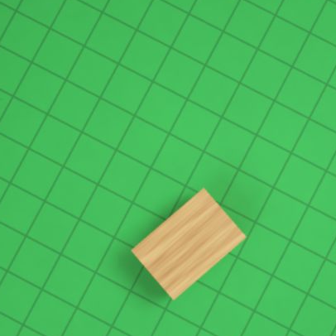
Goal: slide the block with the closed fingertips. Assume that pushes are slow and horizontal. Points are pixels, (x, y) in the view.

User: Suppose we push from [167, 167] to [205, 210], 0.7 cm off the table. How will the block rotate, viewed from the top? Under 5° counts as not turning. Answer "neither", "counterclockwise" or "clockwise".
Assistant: clockwise
